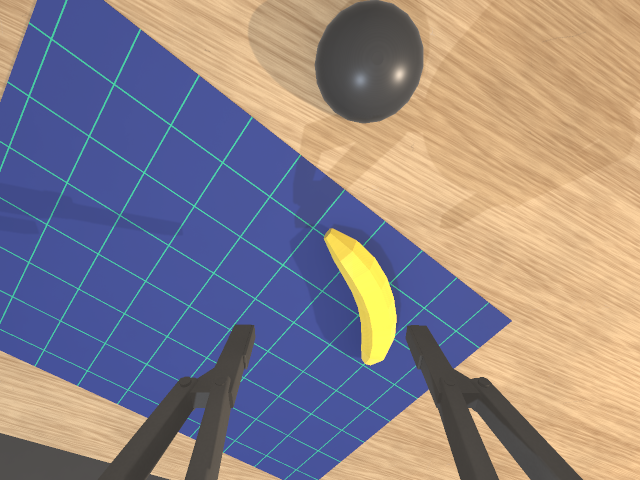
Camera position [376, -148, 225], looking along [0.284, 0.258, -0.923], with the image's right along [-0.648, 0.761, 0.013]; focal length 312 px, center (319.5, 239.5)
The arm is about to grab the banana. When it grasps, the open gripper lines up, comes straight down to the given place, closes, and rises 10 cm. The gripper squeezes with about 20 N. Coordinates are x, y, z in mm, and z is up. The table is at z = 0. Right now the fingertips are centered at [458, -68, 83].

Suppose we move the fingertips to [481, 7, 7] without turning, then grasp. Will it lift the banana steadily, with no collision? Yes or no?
Yes

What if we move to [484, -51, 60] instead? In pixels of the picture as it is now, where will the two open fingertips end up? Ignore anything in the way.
[258, 345] and [386, 345]

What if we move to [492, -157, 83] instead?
[75, 282] and [240, 283]

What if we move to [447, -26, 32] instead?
[323, 305] and [438, 306]

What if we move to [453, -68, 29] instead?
[272, 277] and [391, 278]
